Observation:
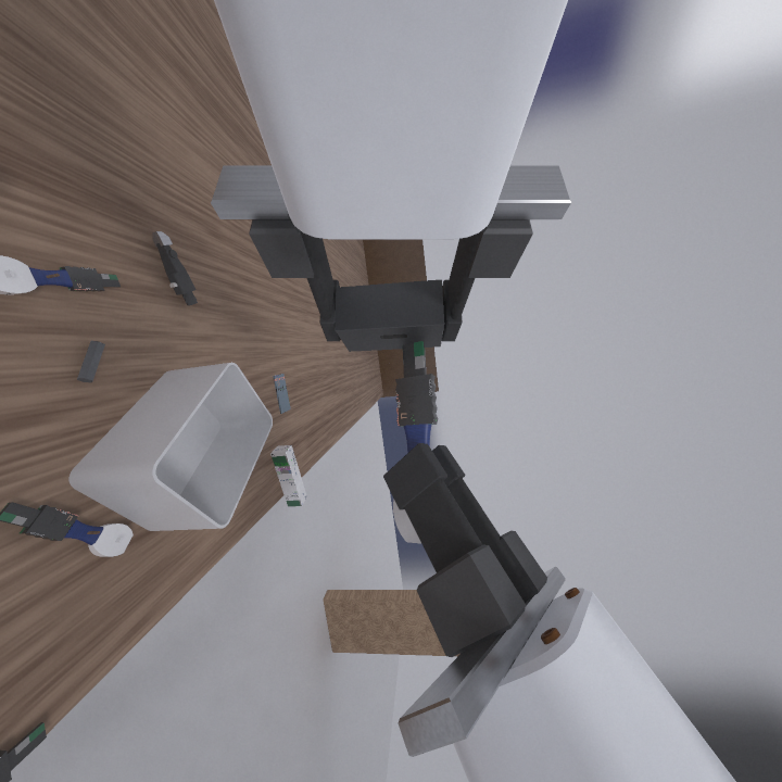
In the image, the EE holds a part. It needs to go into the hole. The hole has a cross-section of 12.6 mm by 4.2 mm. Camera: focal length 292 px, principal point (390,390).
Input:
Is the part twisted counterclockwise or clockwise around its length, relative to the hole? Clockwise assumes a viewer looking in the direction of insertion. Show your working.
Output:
Across its tip, its midline runs from (403,345) to (423,341)
Matched to the hole, that would run from (402,344) to (424,343)
So it's rolled about 21° counterclockwise
Answer: Counterclockwise

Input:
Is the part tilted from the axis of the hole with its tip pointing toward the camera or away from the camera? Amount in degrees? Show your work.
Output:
If it were straight, the part would be seen about 68° from end-on
It's seen about 68° from end-on
Its rear end leans 68 - 68 = 0°
Answer: 0°

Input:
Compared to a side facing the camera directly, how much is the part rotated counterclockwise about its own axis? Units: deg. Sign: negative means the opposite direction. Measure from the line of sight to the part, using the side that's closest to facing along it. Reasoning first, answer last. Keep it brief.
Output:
Across its tip, its midline runs from (403,345) to (423,341)
Square to the camera, that would run from (402,344) to (424,343)
So it's rolled about 21° counterclockwise
Answer: 21

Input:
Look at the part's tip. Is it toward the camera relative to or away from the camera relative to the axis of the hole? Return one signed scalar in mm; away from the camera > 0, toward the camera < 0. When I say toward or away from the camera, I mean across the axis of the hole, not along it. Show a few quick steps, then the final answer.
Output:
Tip at (413,343), hole at (393,336)
Gap along the axis ≈ 0.2 mm
Pushed straight in, it lands at (413,343)
Its miss has a component of 7.5 px away from the camera
Scale that way ≈ 0.84 px/mm
Offset = 7.5 / 0.84 = 8.9 mm
Answer: 8.9
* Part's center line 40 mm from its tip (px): (417,425)
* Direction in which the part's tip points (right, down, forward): [-0.03, -0.98, 0.22]
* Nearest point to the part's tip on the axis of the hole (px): (393,337)
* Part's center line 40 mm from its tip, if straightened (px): (416,425)
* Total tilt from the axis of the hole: 1°
